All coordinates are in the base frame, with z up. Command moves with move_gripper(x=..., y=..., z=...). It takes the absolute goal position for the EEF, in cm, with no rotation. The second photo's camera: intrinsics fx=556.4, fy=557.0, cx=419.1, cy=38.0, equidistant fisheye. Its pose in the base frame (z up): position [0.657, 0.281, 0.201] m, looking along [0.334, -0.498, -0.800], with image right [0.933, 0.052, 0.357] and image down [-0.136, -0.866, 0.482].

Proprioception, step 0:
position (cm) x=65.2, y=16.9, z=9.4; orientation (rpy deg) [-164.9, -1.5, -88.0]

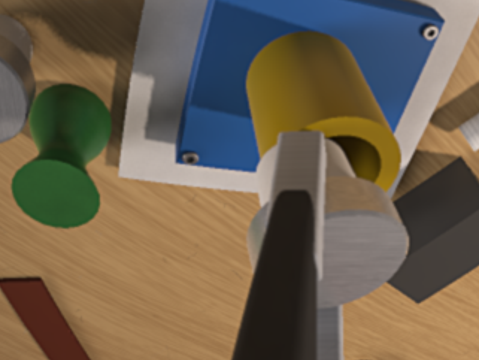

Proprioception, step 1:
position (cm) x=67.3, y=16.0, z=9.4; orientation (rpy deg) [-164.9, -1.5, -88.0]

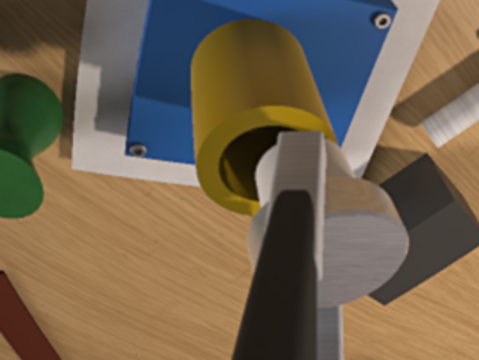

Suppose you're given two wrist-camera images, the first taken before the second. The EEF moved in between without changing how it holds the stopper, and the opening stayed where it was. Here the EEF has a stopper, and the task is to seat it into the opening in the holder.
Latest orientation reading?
[-164.9, -1.5, -88.0]
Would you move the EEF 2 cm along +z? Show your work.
Now at x=67.3, y=16.0, z=9.4
Move by x=0.0, y=0.0, z=2.0
x: 67.3 + 0.0 = 67.3
y: 16.0 + 0.0 = 16.0
z: 9.4 + 2.0 = 11.4
Final answer: move_gripper(x=67.3, y=16.0, z=11.4)
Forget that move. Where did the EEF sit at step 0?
x=65.2, y=16.9, z=9.4
